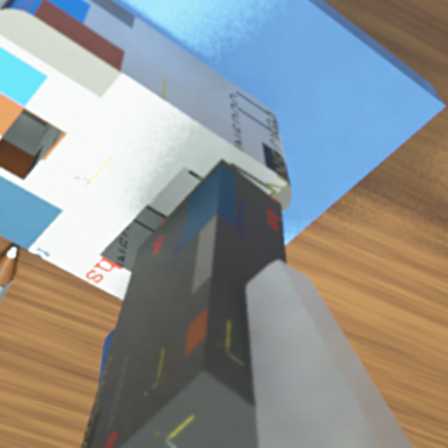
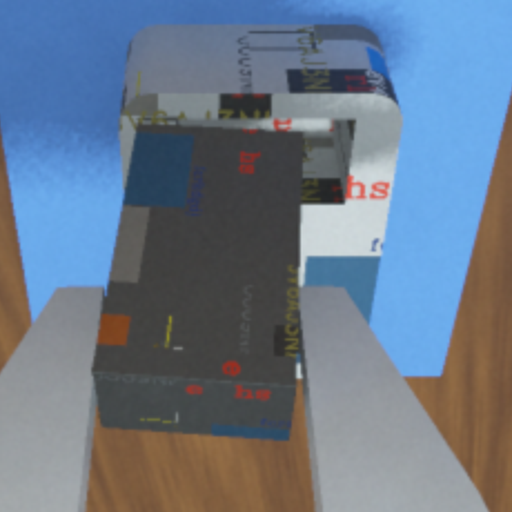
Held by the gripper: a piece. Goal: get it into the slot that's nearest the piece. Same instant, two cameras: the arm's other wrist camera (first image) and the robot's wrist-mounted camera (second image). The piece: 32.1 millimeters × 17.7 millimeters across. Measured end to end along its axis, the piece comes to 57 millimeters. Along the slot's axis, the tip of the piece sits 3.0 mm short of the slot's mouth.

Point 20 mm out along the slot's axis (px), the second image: (268, 224)
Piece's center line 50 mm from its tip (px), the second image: (197, 370)
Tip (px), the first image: (208, 226)
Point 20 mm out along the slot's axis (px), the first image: (171, 304)
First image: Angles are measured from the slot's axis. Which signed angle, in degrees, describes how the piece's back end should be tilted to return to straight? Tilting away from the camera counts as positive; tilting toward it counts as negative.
+10°
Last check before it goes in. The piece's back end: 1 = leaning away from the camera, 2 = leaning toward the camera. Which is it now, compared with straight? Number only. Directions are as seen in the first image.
2
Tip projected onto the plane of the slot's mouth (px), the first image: (207, 216)
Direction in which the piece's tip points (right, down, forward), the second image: [0.09, -0.78, 0.62]
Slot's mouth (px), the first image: (174, 232)
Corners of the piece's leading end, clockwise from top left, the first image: (222, 157), (281, 203), (195, 289), (138, 247)
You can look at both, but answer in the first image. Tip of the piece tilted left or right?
Right
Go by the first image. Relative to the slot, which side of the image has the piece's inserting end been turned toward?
Right
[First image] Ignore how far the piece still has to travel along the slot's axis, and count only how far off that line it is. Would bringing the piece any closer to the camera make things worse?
Yes
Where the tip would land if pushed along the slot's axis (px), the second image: (219, 150)
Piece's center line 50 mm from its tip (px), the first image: (185, 422)
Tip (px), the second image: (219, 159)
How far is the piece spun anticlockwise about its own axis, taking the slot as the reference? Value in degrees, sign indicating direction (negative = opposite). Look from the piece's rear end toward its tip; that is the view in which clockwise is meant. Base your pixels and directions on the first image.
0
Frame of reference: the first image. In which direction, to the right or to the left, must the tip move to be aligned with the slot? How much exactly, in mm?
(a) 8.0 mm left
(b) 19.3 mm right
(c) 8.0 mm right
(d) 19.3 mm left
a
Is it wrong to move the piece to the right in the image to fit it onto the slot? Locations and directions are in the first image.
Yes
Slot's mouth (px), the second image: (263, 163)
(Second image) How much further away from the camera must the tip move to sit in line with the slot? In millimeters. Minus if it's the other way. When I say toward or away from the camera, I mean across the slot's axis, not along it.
+3.8
